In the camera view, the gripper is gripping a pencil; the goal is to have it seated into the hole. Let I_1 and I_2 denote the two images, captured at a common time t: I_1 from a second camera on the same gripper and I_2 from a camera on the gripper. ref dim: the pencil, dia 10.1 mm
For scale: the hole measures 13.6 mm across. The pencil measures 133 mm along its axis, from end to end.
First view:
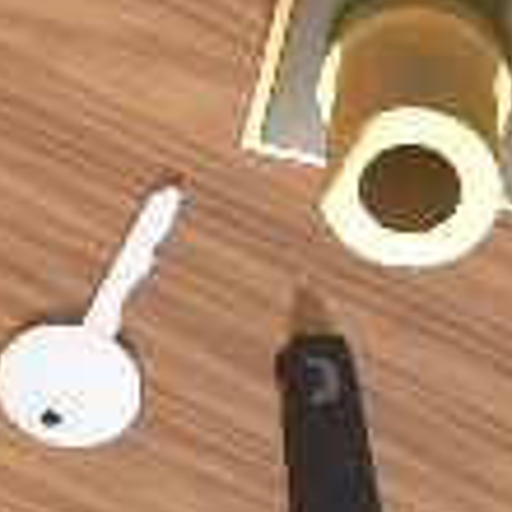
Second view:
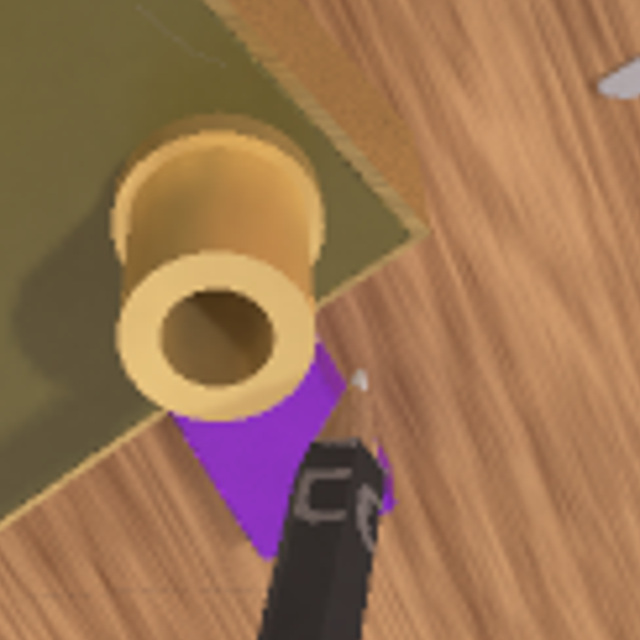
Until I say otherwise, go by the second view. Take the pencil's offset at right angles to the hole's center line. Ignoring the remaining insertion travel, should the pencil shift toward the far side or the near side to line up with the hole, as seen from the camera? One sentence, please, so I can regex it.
It should shift toward the near side.
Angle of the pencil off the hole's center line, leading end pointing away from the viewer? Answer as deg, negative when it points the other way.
3
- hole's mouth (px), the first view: (409,189)
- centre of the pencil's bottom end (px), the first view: (302,276)
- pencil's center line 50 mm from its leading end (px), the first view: (333,489)
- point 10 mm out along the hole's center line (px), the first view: (407,226)
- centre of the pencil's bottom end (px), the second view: (359,373)
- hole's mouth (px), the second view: (217,338)
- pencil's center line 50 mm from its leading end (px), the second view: (312,616)
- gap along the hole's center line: 7 mm
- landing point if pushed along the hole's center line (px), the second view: (357,344)
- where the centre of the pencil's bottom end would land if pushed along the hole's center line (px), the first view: (306,250)
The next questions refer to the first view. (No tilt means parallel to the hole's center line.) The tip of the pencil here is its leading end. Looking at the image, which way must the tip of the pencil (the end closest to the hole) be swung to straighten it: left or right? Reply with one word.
right
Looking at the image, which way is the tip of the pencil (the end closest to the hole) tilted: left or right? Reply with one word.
left
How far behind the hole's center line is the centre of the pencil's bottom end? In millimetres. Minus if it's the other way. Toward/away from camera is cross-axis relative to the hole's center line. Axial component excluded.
11
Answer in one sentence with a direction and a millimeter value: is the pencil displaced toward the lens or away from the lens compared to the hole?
It is displaced 11 mm away from the lens.
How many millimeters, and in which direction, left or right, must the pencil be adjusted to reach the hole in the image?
13 mm, right
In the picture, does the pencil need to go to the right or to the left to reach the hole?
It needs to go to the right.
